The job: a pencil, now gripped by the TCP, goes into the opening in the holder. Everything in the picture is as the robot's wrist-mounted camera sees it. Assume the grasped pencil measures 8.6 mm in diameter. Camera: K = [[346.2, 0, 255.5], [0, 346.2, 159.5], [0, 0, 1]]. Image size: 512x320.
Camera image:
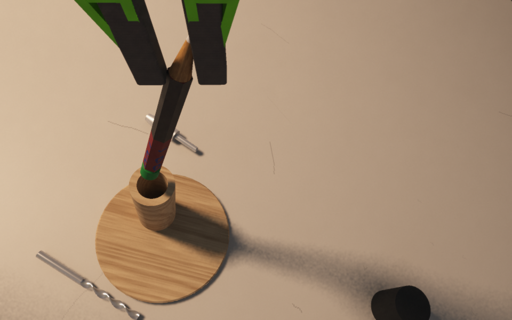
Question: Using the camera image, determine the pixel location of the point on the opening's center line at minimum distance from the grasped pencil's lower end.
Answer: (151, 176)

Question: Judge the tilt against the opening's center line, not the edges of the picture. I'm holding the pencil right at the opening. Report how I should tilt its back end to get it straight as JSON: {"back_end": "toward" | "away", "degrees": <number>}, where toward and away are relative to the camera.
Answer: {"back_end": "toward", "degrees": 2}

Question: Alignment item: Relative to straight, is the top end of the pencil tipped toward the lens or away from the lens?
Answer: The top end is tipped 2° away from the lens.

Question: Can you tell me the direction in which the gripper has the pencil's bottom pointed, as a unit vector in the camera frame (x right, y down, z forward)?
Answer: [-0.38, 0.49, 0.78]

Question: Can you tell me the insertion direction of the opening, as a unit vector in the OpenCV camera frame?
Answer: [-0.20, 0.43, 0.88]

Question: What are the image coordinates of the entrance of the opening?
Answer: (152, 184)

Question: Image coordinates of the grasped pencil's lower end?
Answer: (149, 173)

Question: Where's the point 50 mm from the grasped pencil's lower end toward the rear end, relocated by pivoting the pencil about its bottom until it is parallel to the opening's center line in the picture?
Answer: (139, 116)

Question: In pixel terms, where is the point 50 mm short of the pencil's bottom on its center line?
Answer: (169, 109)

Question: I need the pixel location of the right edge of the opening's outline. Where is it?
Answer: (167, 181)

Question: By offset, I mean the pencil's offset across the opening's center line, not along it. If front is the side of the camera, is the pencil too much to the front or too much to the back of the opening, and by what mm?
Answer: Too much to the back, 2 mm.

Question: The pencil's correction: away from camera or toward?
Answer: Toward the camera.

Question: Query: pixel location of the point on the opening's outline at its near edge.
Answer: (154, 198)

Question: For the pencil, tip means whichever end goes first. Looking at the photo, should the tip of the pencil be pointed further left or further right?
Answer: It should be pointed further right.

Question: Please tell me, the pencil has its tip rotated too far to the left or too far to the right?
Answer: Too far to the left.

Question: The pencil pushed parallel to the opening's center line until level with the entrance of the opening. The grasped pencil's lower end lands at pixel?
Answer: (150, 181)

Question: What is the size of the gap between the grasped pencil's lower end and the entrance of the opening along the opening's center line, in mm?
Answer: 10 mm
